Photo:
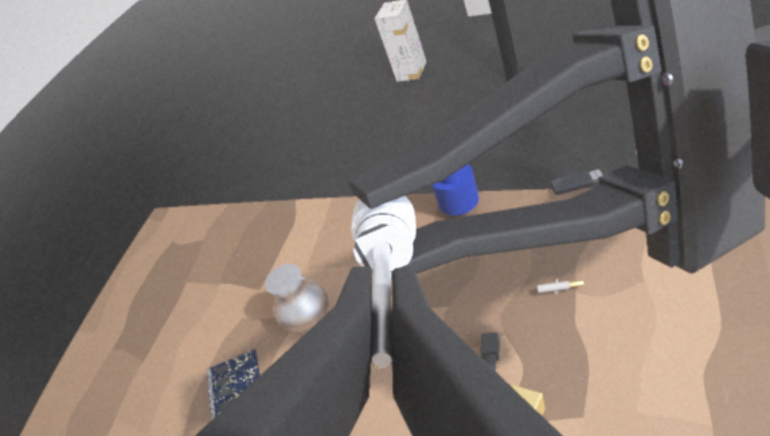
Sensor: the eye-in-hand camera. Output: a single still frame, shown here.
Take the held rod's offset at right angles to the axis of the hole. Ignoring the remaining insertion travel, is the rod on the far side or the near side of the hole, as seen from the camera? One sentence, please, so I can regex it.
It is on the near side.

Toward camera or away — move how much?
1 mm away from the camera.
